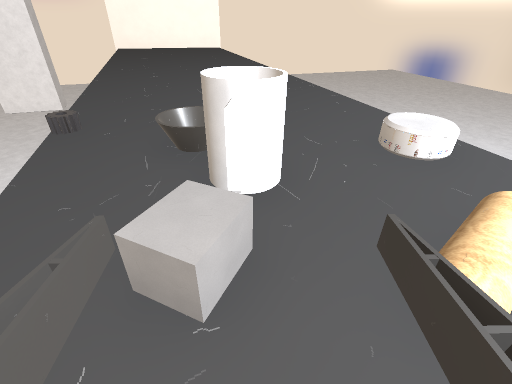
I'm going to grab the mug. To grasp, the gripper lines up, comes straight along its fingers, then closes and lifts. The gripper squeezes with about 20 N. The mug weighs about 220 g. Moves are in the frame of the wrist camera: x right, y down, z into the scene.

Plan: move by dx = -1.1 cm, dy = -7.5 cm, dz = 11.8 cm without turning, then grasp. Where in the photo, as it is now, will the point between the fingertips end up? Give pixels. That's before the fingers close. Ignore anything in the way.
(238, 120)

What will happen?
It's held firmly, and lifts cleanly.

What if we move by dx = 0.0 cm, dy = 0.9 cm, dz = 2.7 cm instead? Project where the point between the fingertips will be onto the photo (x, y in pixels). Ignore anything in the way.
(249, 241)

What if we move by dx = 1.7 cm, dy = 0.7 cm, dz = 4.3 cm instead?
(281, 233)
